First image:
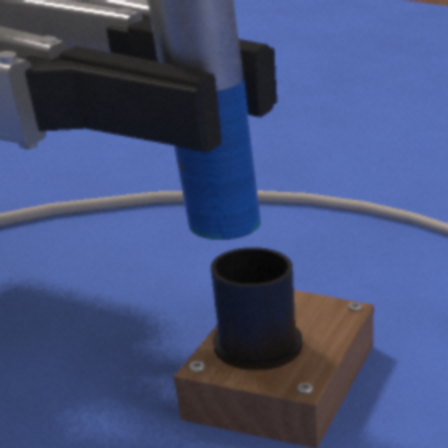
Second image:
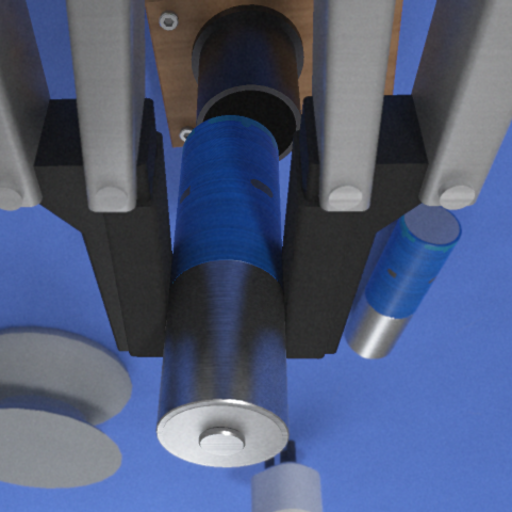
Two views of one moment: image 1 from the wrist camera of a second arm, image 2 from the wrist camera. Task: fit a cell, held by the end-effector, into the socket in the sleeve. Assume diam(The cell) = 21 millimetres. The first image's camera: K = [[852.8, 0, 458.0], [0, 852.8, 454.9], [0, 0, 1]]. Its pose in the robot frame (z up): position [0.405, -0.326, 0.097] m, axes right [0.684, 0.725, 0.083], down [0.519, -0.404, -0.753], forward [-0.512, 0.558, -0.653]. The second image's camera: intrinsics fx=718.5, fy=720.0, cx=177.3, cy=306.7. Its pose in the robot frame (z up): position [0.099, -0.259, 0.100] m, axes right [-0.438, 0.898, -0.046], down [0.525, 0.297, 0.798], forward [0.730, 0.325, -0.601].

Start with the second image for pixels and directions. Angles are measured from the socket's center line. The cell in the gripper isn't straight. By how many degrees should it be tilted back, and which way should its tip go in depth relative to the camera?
2°, tip toward the camera
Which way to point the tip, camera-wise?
Toward the camera.
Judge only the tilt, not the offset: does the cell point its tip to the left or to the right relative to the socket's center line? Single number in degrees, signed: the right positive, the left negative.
1
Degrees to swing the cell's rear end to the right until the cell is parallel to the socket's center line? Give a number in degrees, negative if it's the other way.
1
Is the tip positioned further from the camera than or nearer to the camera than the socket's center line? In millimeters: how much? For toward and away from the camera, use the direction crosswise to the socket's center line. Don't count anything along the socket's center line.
nearer, 5 mm
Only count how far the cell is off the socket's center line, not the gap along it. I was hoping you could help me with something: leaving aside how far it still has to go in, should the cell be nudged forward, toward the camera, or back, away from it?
back
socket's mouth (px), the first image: [251, 266]
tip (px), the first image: [225, 224]
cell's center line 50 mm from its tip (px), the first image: [197, 44]
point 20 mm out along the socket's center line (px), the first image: [246, 205]
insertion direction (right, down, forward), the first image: [-0.08, 0.75, 0.65]
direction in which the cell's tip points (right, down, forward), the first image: [-0.04, 0.75, 0.66]
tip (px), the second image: [230, 154]
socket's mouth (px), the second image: [248, 129]
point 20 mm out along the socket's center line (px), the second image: [249, 188]
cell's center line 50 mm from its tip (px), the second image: [224, 336]
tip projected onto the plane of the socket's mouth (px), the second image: [230, 112]
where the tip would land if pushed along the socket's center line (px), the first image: [229, 268]
